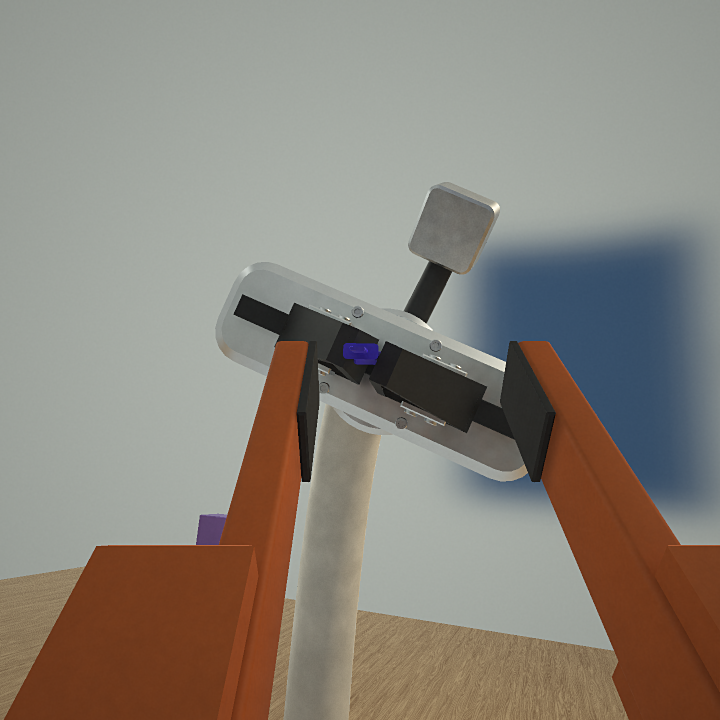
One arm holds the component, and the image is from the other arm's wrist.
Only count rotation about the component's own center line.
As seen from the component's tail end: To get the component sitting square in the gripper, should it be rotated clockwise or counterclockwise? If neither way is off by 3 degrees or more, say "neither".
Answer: Counterclockwise
